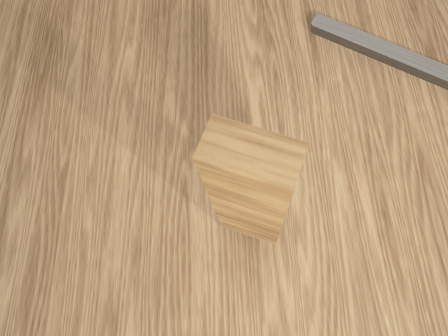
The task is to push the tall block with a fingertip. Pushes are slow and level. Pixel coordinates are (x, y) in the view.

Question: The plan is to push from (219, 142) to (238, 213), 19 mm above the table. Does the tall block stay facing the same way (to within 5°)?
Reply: No
